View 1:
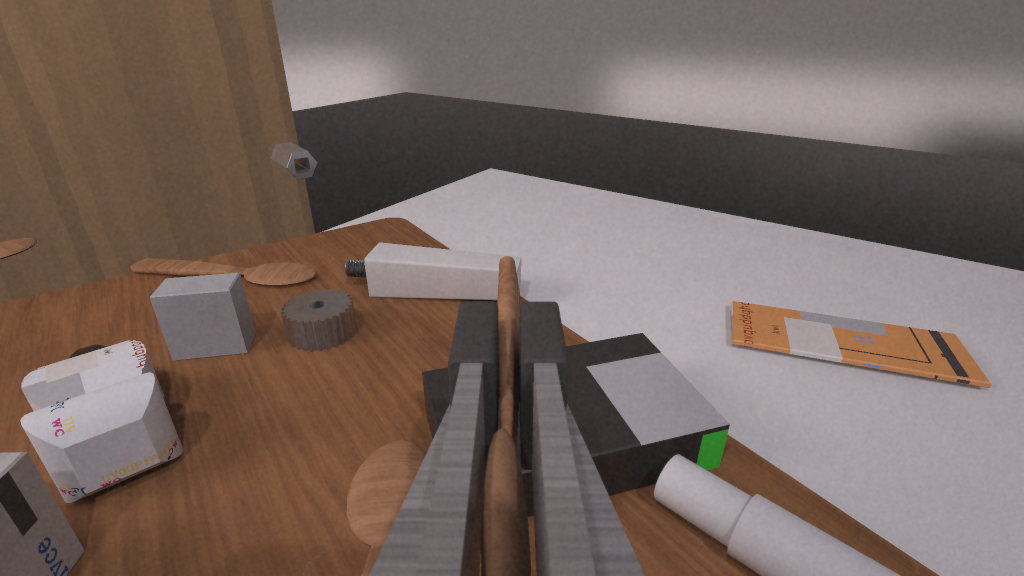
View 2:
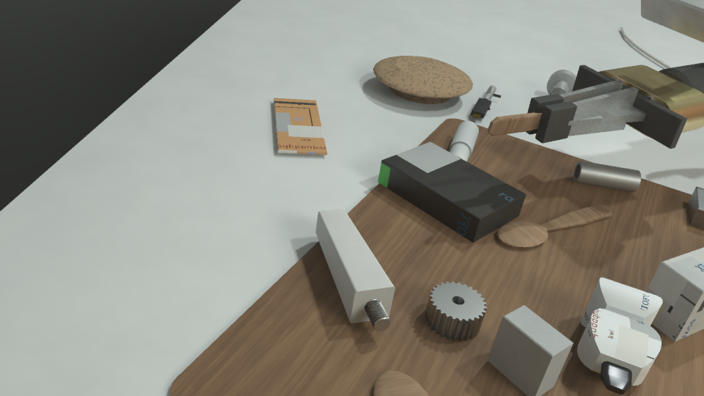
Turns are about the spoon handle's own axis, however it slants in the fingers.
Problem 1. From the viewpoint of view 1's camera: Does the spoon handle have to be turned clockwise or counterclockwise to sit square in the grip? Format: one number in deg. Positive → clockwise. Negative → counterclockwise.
+8

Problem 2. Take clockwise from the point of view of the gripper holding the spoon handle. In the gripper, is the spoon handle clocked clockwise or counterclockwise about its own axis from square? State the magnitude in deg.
8° counterclockwise

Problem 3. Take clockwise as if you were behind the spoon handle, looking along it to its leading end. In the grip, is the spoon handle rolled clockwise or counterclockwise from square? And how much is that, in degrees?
8° counterclockwise

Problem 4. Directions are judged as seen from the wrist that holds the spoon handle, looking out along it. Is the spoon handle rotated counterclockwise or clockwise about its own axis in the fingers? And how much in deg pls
8° counterclockwise
